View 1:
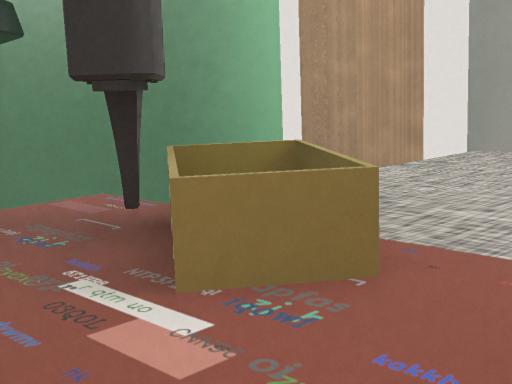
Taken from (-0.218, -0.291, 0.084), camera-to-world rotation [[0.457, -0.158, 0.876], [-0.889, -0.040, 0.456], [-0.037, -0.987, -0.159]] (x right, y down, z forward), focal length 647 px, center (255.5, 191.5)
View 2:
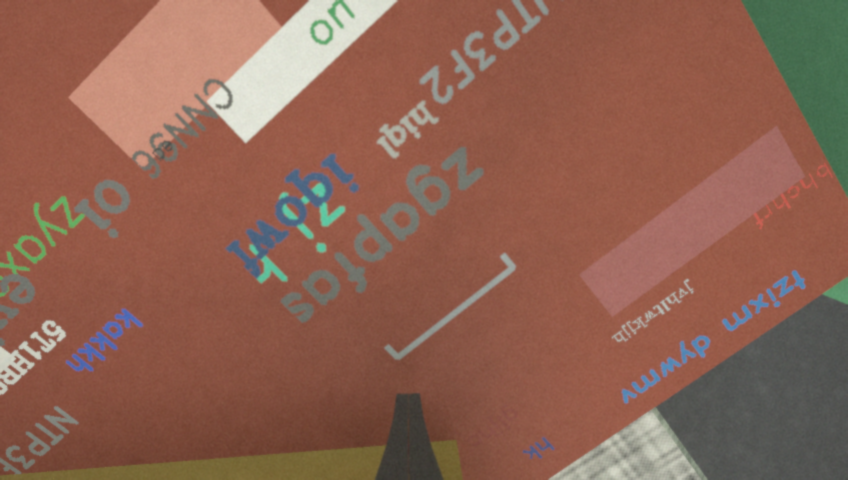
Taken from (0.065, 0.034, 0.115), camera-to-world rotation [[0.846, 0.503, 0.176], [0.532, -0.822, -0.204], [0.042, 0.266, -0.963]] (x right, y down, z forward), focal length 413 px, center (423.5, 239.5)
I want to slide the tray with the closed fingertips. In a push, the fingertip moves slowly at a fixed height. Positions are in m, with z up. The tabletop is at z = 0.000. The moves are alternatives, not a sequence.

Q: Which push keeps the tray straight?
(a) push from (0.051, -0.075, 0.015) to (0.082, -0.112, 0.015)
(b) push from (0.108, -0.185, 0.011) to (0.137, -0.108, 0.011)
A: (a)

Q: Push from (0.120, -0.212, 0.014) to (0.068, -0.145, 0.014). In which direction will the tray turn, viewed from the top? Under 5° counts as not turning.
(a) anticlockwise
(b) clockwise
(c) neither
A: b

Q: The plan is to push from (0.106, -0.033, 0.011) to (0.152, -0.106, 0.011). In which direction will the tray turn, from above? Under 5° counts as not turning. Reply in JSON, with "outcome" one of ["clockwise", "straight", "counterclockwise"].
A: {"outcome": "clockwise"}

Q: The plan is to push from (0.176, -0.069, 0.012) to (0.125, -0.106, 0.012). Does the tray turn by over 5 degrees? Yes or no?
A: No

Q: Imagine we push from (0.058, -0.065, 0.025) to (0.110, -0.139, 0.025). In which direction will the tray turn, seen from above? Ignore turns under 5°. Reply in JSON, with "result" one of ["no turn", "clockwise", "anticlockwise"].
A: {"result": "clockwise"}

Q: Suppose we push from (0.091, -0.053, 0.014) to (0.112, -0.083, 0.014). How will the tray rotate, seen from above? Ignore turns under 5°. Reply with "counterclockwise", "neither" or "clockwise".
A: clockwise

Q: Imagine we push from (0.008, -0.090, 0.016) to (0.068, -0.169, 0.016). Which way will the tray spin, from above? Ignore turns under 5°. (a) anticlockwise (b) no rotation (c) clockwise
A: a

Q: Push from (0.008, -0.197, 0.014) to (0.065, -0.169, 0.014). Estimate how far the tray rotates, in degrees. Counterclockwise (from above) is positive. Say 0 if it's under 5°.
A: 7
